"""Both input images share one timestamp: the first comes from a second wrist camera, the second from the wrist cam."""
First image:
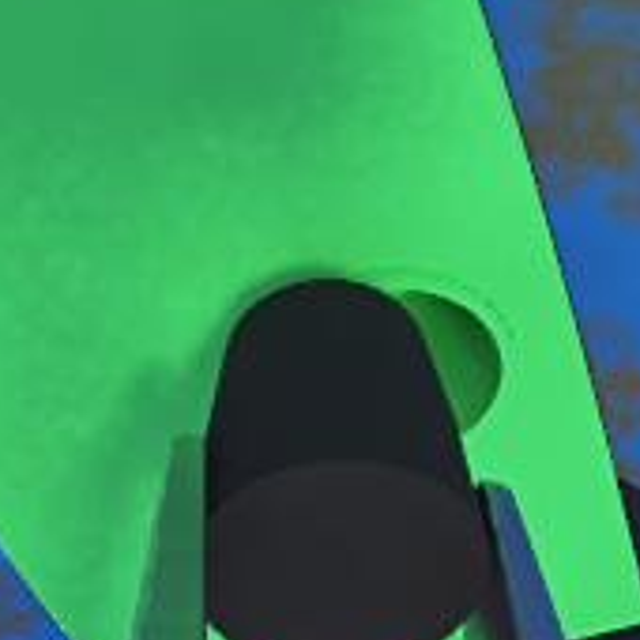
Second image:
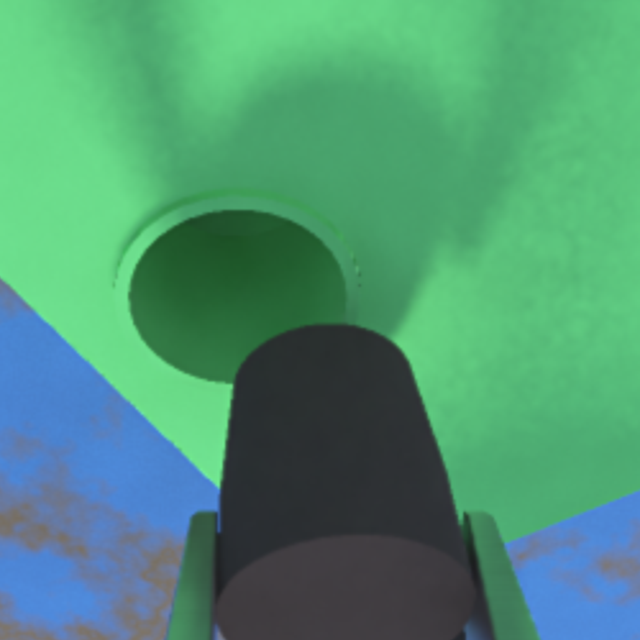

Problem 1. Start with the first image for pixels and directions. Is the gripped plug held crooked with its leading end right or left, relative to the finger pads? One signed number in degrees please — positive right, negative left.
2
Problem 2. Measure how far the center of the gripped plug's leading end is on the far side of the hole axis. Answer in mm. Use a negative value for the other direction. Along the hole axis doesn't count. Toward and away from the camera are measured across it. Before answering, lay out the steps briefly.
The first image: leading end at (325, 363), hole at (390, 378)
The second image: leading end at (322, 390), hole at (237, 302)
Let g be the gap along the axis, d the offset away from the first image's camera, and s the offset to the right in the first image
s ≈ -7.9 mm
In the first image it looks -2.7 mm out along the axis: 0.66 g + 0.75 d + 0.02 s = -2.7
In the second image it looks 11.7 mm out along the axis: 0.62 g - 0.73 d + 0.27 s = 11.7
Solving: g = 9.0 mm, d = -11.3 mm
Answer: -11.3
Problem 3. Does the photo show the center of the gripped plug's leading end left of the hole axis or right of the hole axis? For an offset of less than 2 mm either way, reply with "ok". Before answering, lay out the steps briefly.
Leading end at (325, 363), hole at (390, 378)
Gap along the axis ≈ 8.9 mm
Pushed straight in, it lands at (322, 317)
Its miss has a component of 62.1 px left
Scale that way ≈ 7.86 px/mm
Offset = 62.1 / 7.86 = 7.9 mm
Answer: Left
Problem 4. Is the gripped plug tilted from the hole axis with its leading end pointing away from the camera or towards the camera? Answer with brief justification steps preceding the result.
If it were straight, the gripped plug would be seen about 41° from end-on
It's seen about 37° from end-on
Its tail end leans 41 - 37 = 4° towards the camera, so its leading end points away from the camera
Answer: Away
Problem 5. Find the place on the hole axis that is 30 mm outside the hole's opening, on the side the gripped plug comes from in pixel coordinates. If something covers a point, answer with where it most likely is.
(411, 551)
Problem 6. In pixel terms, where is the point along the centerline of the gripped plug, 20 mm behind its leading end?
(333, 473)
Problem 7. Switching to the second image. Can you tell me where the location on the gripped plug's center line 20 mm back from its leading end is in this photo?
(334, 507)
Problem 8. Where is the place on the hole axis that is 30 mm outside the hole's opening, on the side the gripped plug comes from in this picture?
(239, 464)
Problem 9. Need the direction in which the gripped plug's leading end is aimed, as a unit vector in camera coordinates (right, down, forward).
[-0.04, -0.81, 0.59]
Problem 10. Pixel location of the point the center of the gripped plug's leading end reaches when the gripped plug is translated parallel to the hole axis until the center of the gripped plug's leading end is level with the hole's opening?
(319, 346)
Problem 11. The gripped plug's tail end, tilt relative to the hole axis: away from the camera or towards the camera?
Away
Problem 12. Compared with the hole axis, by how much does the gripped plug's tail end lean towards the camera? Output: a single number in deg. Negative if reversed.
-4
